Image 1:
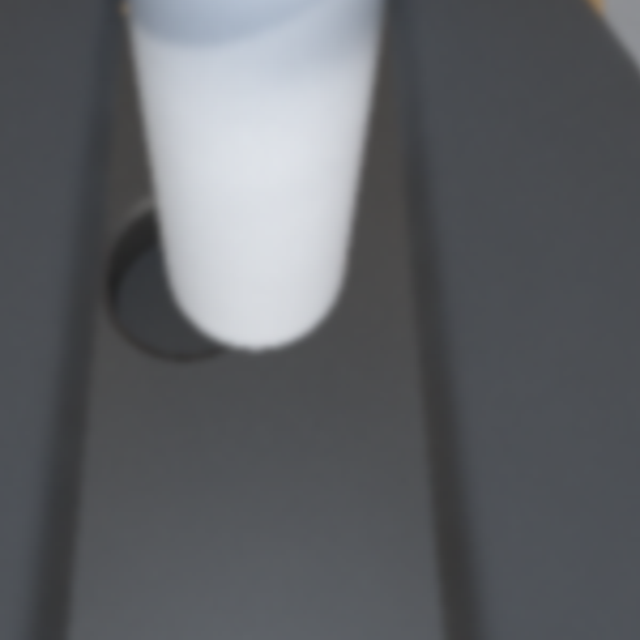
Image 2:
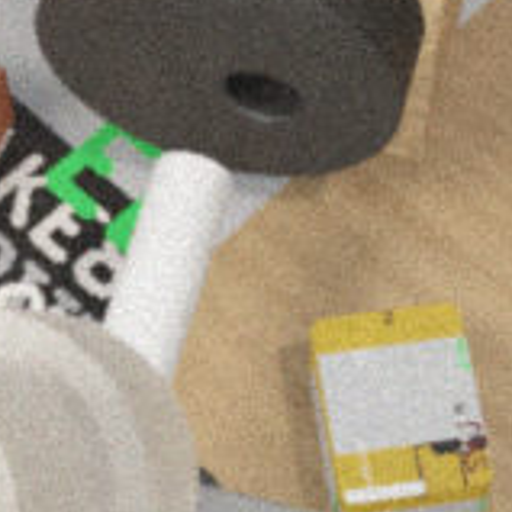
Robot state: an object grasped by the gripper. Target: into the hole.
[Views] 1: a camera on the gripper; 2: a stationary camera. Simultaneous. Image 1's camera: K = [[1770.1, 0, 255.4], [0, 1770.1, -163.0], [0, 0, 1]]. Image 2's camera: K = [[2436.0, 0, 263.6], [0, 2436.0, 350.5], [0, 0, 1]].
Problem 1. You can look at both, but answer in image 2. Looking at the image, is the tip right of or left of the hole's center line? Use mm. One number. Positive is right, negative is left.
-8.4
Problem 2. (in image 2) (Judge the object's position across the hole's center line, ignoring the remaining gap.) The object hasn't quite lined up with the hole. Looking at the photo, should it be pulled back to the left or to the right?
It should be pulled back to the right.
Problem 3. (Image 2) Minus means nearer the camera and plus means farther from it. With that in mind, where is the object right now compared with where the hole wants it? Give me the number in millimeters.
-4.0 mm
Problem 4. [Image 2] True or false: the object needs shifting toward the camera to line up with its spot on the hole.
False
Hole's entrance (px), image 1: (185, 273)
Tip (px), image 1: (255, 258)
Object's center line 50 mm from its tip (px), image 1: (255, 52)
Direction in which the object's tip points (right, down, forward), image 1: [0.00, 0.49, 0.87]
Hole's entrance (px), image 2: (261, 97)
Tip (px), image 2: (194, 174)
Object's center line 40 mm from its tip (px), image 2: (140, 345)
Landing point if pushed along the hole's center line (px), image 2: (226, 76)
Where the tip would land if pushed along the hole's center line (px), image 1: (256, 322)
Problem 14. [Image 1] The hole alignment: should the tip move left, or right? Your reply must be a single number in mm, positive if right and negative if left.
-7.7
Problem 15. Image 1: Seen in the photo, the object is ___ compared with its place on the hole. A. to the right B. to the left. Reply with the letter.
A
